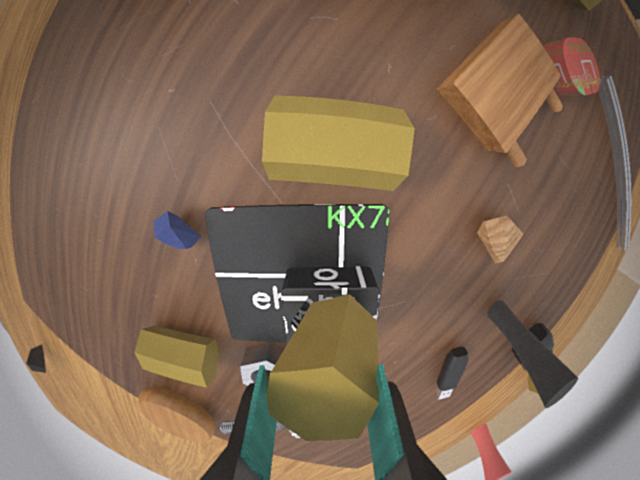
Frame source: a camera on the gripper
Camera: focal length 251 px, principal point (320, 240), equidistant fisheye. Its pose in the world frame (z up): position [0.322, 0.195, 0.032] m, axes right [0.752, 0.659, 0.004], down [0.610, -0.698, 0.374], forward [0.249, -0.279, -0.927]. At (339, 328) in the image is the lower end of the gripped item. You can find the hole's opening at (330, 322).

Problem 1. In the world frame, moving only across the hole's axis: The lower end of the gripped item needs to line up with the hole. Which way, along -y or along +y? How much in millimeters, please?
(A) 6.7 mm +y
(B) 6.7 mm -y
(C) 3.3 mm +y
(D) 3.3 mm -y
D
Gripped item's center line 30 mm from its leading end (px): (324, 383)
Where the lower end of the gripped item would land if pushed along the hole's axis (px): (338, 319)
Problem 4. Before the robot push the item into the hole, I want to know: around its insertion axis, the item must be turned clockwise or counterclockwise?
Clockwise
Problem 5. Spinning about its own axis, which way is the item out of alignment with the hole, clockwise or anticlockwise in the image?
It's out anticlockwise.
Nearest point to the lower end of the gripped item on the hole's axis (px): (330, 332)
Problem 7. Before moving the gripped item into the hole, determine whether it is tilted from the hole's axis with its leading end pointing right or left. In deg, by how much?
Right, 10°
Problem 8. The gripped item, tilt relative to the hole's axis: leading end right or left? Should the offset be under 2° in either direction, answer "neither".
Right
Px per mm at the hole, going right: 2.7
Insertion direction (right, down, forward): [0.00, -0.37, 0.93]
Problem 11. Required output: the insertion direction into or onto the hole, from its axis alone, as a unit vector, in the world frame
[0.00, 0.00, -1.00]
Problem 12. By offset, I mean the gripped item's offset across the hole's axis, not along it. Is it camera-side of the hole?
Yes.
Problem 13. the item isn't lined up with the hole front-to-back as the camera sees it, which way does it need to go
back, away from the camera
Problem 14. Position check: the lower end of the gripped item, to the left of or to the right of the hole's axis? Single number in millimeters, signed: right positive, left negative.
3.1
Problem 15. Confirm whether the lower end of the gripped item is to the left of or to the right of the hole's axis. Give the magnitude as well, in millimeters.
Right, 3.1 mm
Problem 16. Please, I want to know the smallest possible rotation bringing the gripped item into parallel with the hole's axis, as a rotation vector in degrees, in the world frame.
[3, 17, 0]
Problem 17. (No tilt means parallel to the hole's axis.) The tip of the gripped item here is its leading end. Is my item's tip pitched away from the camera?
Yes.
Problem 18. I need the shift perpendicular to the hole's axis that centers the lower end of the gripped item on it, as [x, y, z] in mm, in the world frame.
[-1.0, -3.3, 0.0]
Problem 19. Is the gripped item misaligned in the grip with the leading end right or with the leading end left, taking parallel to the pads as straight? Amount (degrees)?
Right, 11°
